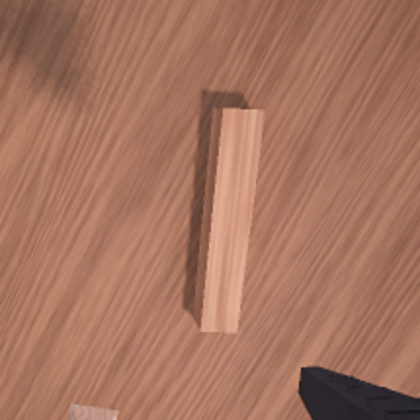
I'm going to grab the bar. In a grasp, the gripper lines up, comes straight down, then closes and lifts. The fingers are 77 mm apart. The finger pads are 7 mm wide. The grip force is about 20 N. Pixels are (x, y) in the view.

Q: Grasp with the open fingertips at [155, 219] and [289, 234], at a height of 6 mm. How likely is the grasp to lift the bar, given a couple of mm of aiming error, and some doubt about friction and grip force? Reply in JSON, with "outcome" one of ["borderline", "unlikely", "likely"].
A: {"outcome": "likely"}
